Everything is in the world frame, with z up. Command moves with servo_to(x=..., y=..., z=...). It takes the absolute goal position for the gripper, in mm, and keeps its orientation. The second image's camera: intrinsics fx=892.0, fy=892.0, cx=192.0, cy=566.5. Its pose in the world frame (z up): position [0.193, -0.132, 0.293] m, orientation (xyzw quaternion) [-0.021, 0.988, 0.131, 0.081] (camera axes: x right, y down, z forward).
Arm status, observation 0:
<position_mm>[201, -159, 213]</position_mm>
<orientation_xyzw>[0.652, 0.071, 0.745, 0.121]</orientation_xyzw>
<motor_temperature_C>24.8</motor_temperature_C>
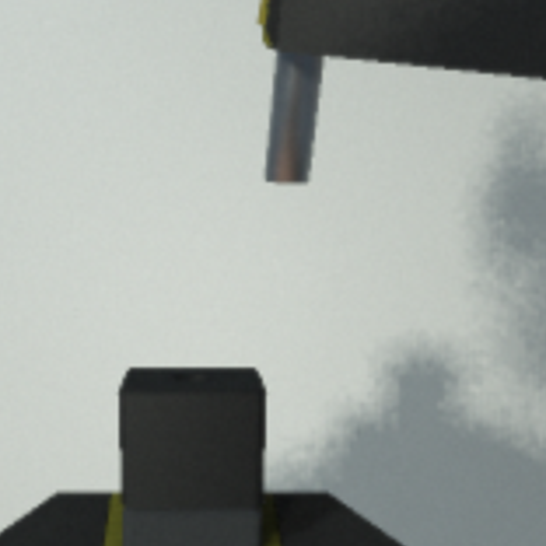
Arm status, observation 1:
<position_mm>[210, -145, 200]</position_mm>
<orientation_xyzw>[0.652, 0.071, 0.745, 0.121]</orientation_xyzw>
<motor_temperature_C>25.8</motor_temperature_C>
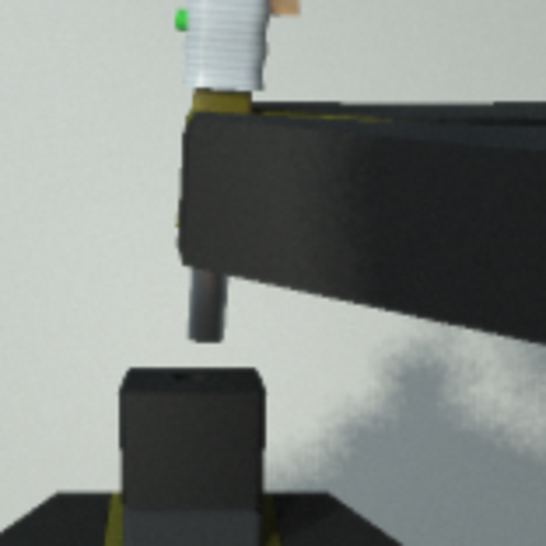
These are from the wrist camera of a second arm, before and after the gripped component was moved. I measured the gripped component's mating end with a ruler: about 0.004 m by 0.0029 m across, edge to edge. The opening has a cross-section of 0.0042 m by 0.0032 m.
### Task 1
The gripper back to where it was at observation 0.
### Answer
servo_to(x=201, y=-159, z=213)
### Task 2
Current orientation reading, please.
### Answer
[0.652, 0.071, 0.745, 0.121]
